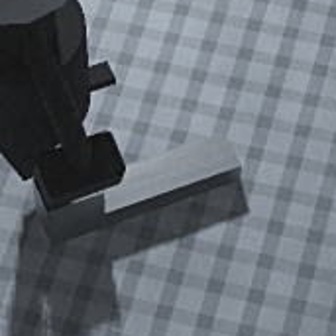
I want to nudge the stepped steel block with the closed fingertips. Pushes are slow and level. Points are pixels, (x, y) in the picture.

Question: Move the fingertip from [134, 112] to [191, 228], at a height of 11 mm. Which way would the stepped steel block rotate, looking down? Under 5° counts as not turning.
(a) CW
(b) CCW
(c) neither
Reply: a
